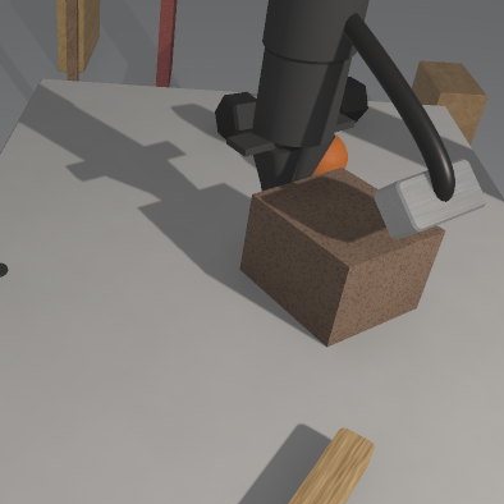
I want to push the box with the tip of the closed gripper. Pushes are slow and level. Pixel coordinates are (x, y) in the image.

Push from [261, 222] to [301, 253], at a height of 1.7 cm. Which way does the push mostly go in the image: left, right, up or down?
right

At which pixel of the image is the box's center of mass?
[334, 251]

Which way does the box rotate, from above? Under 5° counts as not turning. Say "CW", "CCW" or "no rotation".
no rotation
